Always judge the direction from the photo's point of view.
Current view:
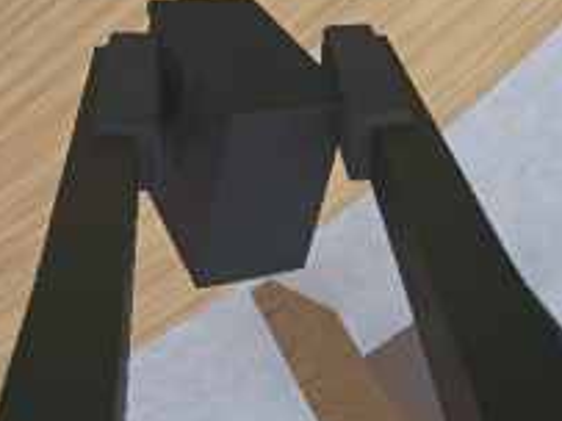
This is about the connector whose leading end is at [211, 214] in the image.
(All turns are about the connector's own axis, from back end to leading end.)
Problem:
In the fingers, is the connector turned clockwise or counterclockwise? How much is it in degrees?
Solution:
19° counterclockwise
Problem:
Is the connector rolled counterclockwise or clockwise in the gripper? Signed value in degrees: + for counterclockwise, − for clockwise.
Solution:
19
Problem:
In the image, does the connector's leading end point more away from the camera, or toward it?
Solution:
away
